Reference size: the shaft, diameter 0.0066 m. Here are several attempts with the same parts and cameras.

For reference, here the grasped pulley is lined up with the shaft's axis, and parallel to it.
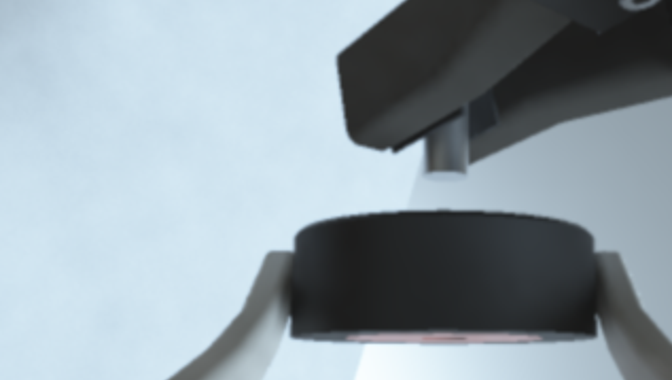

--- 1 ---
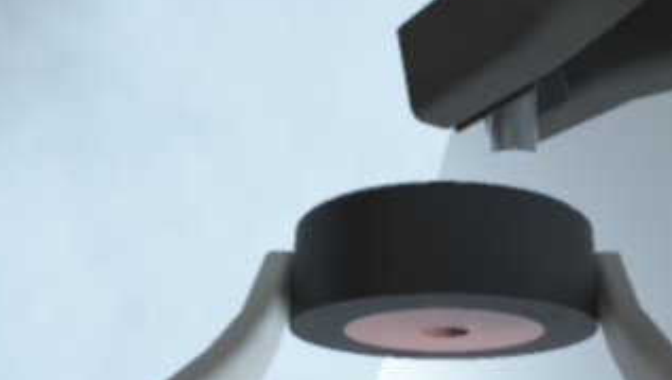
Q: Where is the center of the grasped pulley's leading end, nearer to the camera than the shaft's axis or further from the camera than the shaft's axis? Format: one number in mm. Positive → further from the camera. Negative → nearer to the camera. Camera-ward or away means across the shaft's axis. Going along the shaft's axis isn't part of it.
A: 7.9
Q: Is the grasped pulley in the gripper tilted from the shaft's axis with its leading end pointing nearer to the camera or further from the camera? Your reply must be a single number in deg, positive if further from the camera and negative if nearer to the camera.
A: 9
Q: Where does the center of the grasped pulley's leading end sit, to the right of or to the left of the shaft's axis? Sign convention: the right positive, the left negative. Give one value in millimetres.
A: -9.6
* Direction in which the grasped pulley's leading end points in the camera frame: [-0.01, -0.92, 0.39]

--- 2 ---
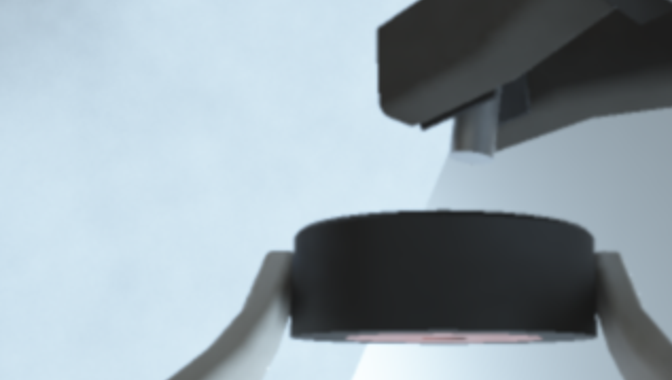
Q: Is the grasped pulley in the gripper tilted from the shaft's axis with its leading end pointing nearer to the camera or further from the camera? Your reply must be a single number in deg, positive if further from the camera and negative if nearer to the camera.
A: -1
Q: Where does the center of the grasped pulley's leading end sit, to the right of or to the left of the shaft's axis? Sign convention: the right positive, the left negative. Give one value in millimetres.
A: -2.4
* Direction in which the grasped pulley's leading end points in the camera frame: [0.00, -0.97, 0.24]

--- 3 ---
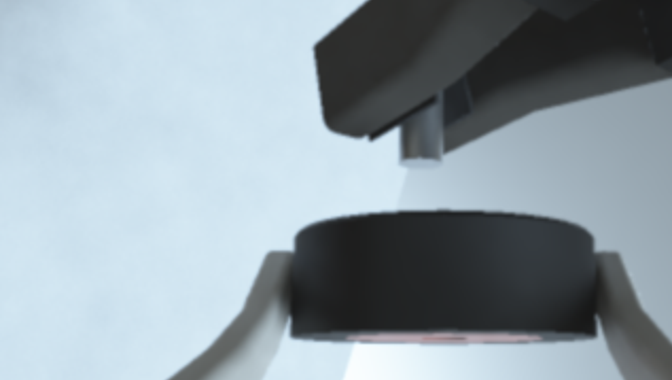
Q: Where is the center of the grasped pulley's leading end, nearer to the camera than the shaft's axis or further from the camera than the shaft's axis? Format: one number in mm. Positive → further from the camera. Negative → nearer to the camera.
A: -2.1
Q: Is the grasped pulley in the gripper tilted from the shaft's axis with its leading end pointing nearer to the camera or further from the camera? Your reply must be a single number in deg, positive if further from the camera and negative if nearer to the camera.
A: 0
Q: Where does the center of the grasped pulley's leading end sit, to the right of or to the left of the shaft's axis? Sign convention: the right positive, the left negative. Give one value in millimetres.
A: 3.6
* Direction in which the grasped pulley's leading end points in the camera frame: [0.00, -0.97, 0.24]

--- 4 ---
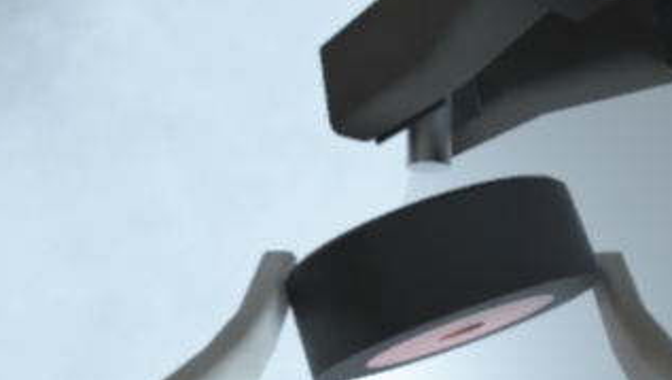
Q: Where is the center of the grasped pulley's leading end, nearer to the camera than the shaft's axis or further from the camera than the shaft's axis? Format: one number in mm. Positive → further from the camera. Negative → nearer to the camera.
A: 0.1
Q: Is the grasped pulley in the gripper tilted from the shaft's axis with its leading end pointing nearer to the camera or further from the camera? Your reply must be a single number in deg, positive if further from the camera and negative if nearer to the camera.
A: 4
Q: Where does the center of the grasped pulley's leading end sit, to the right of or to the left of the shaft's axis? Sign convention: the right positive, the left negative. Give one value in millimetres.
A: 0.0
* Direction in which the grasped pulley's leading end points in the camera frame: [-0.34, -0.90, 0.28]

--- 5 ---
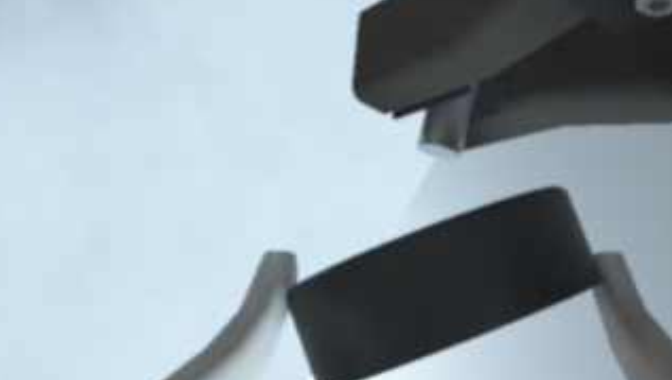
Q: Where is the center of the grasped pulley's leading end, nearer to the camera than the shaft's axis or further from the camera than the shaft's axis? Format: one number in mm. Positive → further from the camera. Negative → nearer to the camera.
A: 0.4
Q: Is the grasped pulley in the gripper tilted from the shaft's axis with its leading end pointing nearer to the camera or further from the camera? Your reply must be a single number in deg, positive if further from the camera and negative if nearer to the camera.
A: -4
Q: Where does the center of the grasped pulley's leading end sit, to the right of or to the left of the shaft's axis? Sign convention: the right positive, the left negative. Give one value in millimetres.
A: 1.3
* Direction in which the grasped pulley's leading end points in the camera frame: [-0.36, -0.92, 0.14]

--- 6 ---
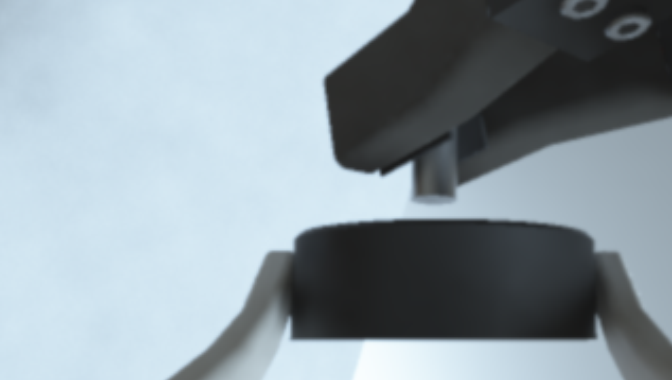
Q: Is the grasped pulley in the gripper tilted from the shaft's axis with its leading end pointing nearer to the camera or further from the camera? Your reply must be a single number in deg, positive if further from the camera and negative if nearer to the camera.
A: -3
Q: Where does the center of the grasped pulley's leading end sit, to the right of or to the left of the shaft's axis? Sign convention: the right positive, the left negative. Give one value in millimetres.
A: 1.6
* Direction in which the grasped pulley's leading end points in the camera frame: [0.00, -0.98, 0.20]

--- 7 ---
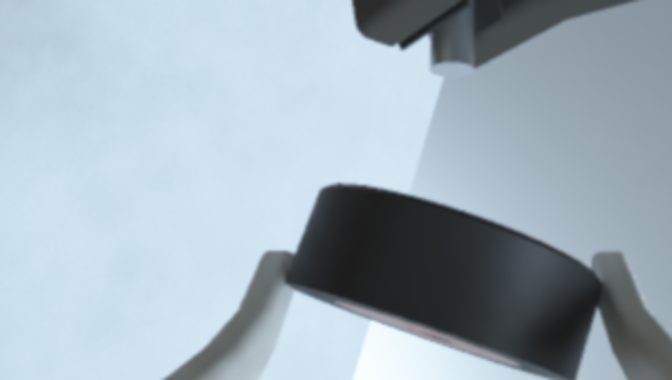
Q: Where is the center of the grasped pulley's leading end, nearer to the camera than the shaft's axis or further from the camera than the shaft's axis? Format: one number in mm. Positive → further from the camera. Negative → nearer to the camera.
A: 0.2
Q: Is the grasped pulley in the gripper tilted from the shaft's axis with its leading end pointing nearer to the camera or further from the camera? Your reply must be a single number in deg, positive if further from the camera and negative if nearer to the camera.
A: 0
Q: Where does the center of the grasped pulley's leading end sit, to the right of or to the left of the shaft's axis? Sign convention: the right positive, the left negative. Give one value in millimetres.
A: 1.5
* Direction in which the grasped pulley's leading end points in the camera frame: [0.32, -0.92, 0.24]
